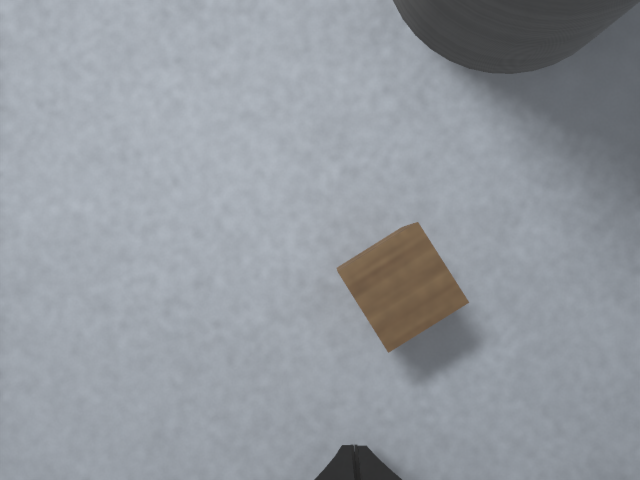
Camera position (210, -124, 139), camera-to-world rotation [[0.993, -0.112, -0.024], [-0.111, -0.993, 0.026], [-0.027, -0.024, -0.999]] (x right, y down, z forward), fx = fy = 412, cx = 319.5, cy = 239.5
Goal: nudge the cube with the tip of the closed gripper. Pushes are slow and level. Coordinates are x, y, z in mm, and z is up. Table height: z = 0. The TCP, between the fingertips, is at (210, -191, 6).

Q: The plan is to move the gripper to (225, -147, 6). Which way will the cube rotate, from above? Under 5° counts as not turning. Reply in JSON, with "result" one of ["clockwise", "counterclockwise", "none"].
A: {"result": "none"}

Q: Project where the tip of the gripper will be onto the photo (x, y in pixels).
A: (384, 315)

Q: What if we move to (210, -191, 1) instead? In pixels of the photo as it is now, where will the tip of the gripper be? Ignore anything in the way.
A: (353, 451)
